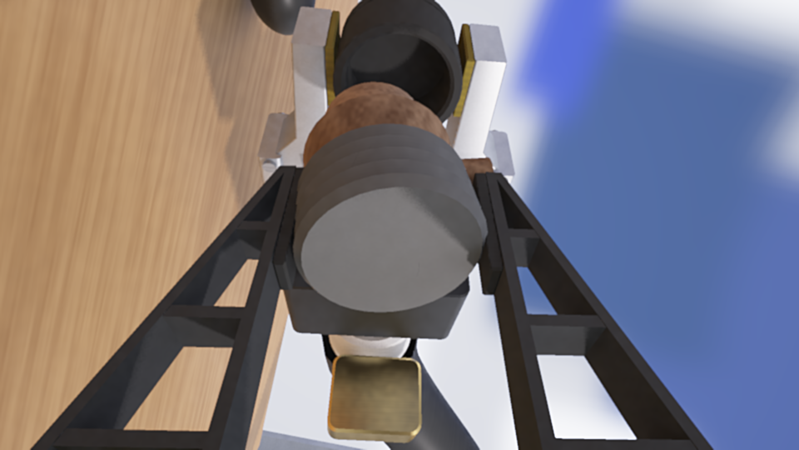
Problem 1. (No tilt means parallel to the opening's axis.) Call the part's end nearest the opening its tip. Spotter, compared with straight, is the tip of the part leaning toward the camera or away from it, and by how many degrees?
Away from the camera, 4.6°
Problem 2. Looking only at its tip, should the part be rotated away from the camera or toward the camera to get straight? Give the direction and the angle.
Toward the camera, 4.6°
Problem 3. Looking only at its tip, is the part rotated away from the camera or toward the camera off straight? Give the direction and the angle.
Away from the camera, 4.6°
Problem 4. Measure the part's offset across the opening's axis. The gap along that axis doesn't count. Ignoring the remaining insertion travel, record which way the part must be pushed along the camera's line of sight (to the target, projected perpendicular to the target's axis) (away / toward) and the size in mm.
Toward, 5 mm
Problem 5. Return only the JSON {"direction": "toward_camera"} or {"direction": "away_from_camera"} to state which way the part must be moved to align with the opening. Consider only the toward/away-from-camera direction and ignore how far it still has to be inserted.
{"direction": "toward_camera"}
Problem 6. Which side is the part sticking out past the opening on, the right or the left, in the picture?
left
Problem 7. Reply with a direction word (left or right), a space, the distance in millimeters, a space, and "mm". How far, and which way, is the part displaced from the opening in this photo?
left 6 mm
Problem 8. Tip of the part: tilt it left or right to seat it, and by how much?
Right by 7.5°
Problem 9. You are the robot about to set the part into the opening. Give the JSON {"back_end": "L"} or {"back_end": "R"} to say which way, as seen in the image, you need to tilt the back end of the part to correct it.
{"back_end": "L"}
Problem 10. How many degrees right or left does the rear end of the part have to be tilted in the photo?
7.5° left.
